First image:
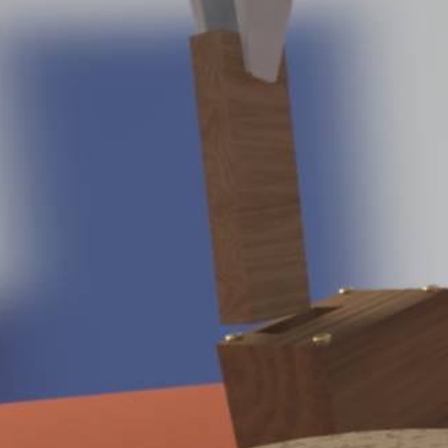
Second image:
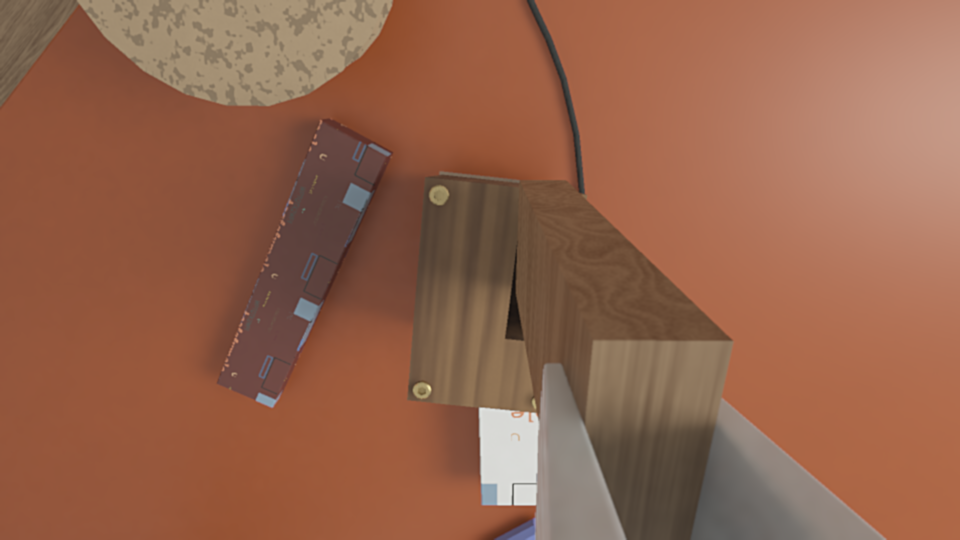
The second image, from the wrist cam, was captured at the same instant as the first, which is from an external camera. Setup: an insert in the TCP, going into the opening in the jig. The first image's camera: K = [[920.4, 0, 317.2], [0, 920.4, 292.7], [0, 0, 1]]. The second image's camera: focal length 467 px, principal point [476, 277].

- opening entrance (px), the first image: [299, 319]
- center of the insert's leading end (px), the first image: [267, 317]
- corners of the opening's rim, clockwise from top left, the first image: [251, 333], [315, 306], [344, 306], [281, 333]
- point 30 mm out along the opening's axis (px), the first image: [285, 248]
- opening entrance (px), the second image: [533, 288]
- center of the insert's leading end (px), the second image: [539, 238]
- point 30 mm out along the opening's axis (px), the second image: [545, 313]
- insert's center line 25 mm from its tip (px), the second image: [549, 262]
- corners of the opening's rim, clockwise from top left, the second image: [518, 230], [564, 235], [548, 343], [504, 339]
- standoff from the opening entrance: 6 mm
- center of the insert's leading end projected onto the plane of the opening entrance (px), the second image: [537, 235]
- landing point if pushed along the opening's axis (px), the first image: [270, 332]
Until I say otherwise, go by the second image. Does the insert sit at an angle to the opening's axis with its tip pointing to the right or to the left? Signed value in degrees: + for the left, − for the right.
0
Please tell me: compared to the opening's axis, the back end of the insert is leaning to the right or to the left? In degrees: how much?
0°
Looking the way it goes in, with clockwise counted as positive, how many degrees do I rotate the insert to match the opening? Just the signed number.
+6
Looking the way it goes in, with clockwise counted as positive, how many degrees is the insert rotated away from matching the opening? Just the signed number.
-6
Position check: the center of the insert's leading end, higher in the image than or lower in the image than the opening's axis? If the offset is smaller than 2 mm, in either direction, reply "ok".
higher
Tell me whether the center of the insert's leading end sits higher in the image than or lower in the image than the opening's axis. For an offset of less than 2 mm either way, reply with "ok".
higher
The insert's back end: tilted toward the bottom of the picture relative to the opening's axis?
yes
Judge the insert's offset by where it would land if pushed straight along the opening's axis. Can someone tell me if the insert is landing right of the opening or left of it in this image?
It's landing right of it.
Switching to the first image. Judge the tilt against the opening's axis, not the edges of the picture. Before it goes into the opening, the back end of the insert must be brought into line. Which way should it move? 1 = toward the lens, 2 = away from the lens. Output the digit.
1
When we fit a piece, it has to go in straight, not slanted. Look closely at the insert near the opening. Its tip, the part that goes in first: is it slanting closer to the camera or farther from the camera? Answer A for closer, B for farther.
A
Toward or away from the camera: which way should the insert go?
Away from the camera
